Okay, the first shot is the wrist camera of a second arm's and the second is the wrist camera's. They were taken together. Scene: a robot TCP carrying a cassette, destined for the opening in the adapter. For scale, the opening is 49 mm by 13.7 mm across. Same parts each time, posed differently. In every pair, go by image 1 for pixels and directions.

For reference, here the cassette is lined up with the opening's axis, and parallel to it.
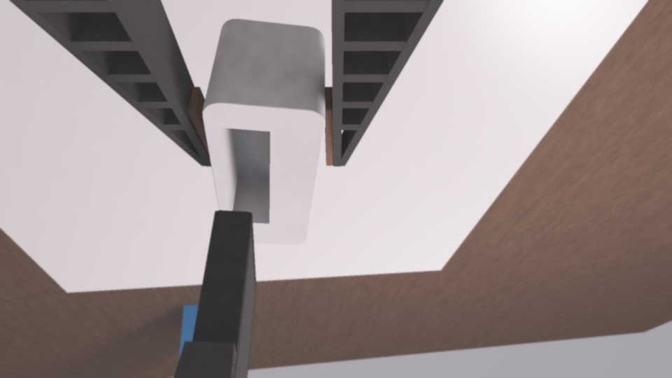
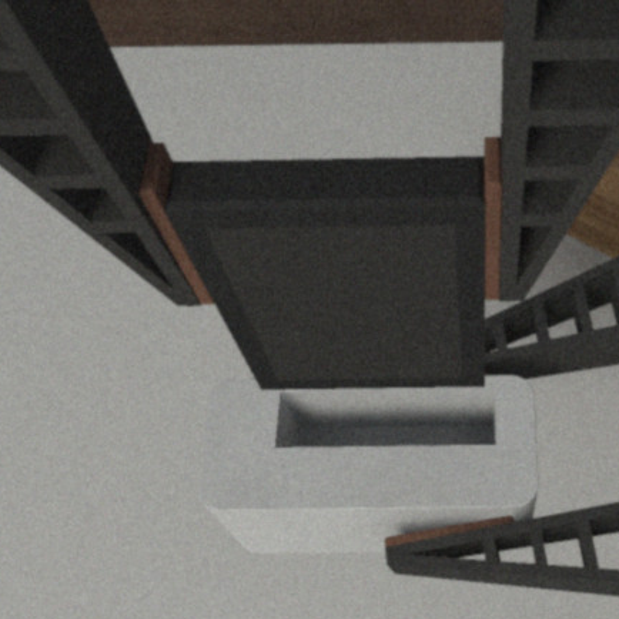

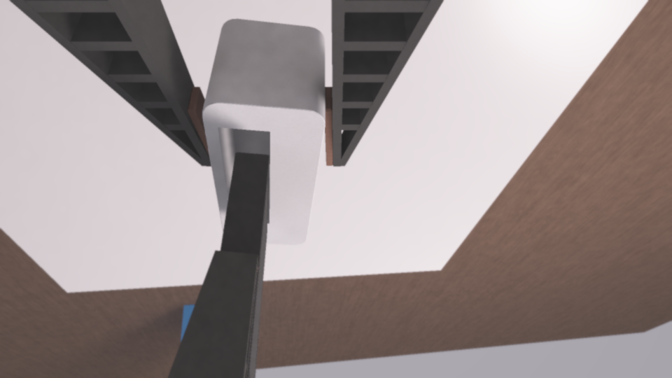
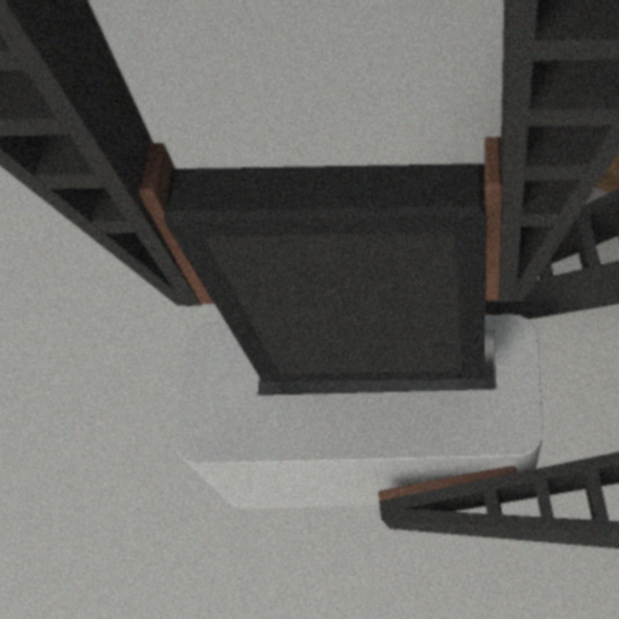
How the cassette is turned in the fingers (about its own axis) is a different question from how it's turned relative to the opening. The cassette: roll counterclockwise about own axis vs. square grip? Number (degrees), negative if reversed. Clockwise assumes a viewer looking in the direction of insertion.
0.0
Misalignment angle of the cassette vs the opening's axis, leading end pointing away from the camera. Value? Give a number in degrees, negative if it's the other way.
0.0
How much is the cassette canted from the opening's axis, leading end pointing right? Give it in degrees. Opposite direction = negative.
0.0
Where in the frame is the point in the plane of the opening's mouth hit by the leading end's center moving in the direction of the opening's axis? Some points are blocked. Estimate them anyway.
(255, 183)
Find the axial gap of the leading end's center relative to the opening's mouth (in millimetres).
5.1 mm
